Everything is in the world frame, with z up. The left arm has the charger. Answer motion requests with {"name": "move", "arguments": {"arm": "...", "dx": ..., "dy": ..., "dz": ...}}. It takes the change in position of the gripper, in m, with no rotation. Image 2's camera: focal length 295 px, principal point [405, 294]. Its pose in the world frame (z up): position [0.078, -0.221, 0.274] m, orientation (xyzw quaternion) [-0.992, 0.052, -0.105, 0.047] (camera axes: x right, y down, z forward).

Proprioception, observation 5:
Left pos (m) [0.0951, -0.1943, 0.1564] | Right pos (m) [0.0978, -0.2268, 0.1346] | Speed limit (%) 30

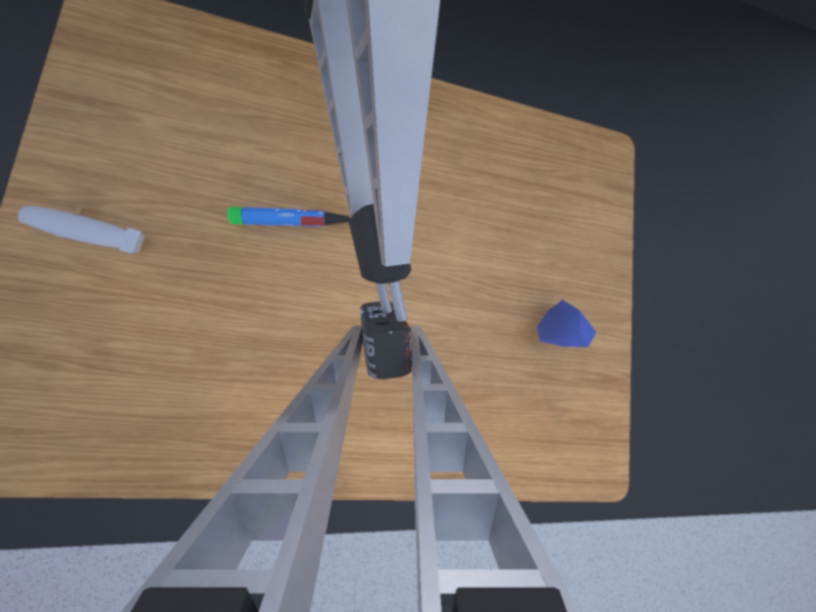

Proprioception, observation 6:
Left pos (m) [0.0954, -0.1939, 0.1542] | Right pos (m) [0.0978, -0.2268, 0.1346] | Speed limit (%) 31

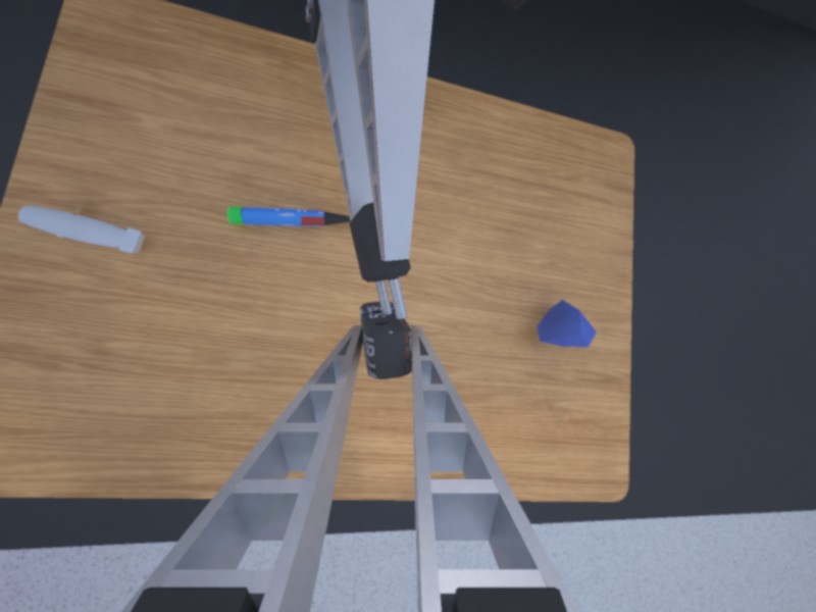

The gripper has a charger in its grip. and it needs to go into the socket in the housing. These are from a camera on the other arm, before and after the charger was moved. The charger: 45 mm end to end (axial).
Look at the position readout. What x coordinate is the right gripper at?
0.0978
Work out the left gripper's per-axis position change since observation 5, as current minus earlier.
[0.0003, 0.0004, -0.0022]
